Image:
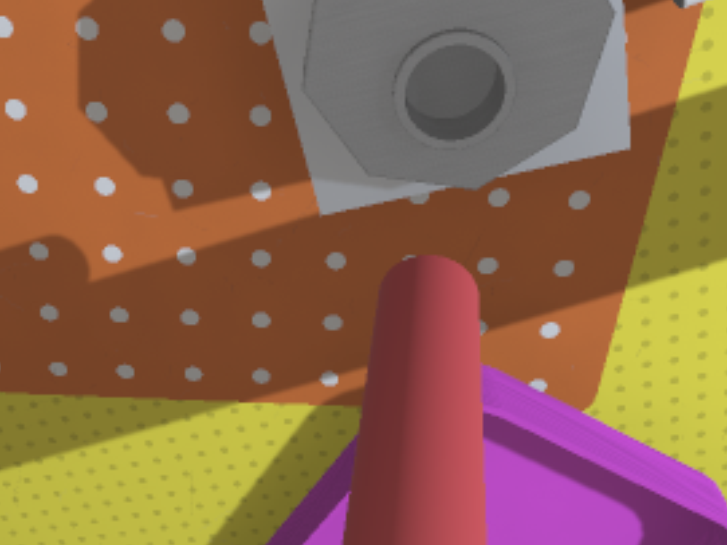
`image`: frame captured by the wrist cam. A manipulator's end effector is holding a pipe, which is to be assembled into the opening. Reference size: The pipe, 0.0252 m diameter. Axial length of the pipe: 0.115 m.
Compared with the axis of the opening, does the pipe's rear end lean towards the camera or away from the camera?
Towards

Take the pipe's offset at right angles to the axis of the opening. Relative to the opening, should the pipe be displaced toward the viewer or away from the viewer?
Toward the viewer

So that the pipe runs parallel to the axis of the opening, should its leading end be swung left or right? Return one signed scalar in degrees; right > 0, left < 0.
-7

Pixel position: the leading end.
[428, 297]

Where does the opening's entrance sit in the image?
[454, 94]

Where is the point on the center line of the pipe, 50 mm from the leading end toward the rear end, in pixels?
[420, 427]

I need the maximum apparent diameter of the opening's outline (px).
104 px

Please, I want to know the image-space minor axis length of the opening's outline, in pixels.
93 px

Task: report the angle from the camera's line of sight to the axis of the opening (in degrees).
22°

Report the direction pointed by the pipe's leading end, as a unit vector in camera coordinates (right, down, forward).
[0.17, -0.54, 0.82]

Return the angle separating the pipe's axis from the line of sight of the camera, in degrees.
32°

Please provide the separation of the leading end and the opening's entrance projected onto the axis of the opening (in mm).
31 mm

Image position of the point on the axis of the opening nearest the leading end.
[471, 142]

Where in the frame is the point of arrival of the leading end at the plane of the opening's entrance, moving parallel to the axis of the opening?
[417, 238]

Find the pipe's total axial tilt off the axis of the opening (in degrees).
7°
